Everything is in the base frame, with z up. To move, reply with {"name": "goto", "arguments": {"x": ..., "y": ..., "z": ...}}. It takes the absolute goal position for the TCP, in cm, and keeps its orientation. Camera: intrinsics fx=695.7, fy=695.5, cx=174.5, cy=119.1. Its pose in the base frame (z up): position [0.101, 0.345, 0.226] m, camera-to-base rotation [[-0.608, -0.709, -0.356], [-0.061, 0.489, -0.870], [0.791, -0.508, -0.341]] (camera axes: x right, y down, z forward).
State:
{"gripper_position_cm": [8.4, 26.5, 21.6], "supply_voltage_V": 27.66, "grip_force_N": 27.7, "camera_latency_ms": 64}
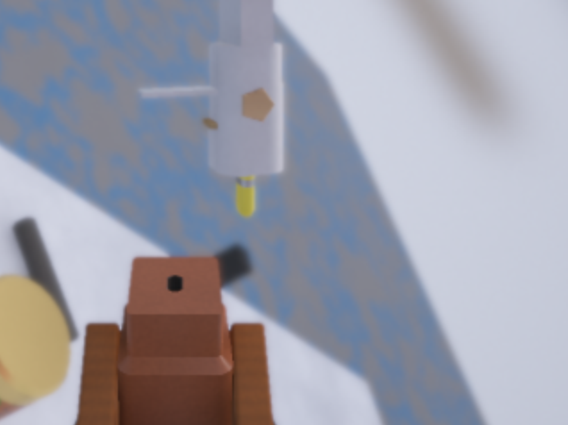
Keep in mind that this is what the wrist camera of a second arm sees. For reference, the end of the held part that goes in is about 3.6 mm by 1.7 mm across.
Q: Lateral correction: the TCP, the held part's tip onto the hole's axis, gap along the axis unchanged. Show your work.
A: Now at [8.4, 26.5, 21.6]
Move by [0.4, -1.0, -0.8]
x: 8.4 + 0.4 = 8.8
y: 26.5 - 1.0 = 25.5
z: 21.6 - 0.8 = 20.8
Answer: {"name": "goto", "arguments": {"x": 8.8, "y": 25.5, "z": 20.8}}
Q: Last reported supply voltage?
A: 27.66 V
